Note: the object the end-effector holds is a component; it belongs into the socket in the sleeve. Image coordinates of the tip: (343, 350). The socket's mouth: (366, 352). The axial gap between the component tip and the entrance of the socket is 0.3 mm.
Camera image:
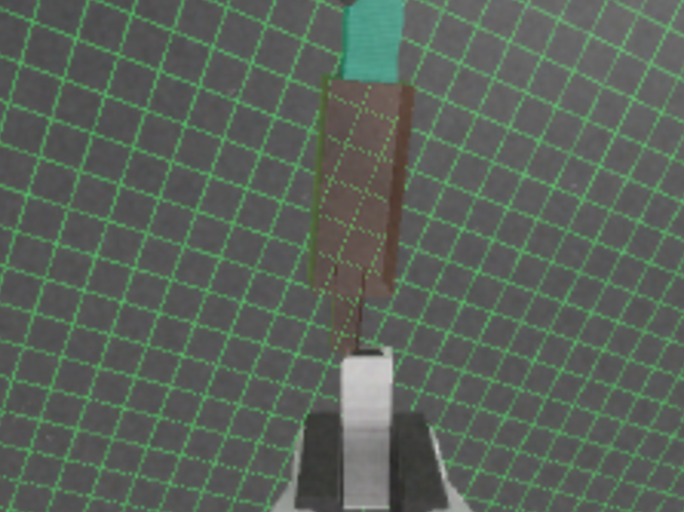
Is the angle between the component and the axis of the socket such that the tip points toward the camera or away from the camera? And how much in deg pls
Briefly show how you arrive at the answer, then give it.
If it were straight, the component would be seen about 67° from end-on
It's seen about 67° from end-on
Its back end leans 67 - 67 = 0°
Final answer: 0 deg

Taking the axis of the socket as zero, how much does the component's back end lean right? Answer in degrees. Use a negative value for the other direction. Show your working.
Tip at (343, 350)
30 mm back along its center line: (362, 136)
If it were straight, that would be at (342, 135)
The difference has a component of 19.4 px right
At about 7.76 px/mm, that's 19.4 / 7.76 = 2.5 mm
Its back end leans asin(2.5 / 30) = 5° that way, so its tip points left
Final answer: 5

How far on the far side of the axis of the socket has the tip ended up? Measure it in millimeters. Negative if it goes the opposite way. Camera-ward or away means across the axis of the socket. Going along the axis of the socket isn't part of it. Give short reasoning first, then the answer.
Tip at (343, 350), socket at (366, 352)
Gap along the axis ≈ 0.3 mm
Pushed straight in, it lands at (343, 352)
Its miss has a component of 0.1 px toward the camera
Scale that way ≈ 2.81 px/mm
Offset = 0.1 / 2.81 = 0.0 mm
Final answer: 0.0

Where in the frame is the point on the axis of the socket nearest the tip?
(366, 350)
